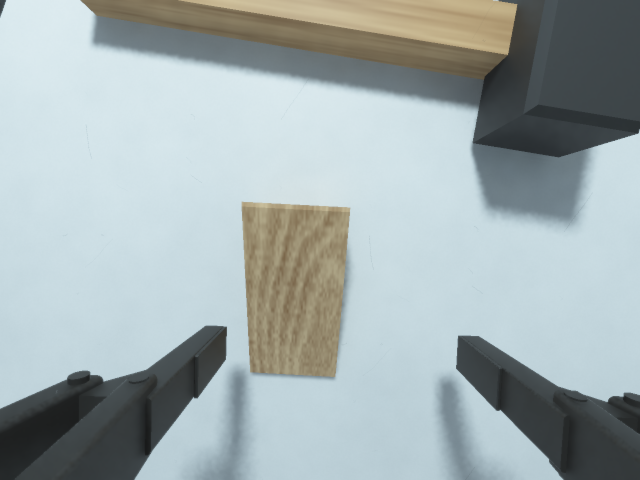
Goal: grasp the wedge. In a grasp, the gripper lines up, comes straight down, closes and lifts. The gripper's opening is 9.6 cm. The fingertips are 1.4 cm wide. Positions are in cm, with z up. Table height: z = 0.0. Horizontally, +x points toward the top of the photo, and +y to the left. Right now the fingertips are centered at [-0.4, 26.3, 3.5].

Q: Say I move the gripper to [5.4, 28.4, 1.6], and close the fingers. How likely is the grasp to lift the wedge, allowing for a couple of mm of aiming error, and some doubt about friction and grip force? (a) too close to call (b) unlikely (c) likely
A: c

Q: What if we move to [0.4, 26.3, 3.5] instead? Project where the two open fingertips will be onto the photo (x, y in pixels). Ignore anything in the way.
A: [226, 323] and [457, 332]

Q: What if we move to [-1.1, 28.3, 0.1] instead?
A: [209, 330] and [389, 337]

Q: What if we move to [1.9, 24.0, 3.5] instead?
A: [281, 287] and [513, 296]

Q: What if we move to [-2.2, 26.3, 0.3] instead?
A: [246, 351] and [428, 359]

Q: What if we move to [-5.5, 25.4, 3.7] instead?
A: [247, 465] and [477, 475]

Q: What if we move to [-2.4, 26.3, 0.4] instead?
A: [246, 356] and [429, 363]

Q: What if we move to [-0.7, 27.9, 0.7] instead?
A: [213, 326] and [400, 334]
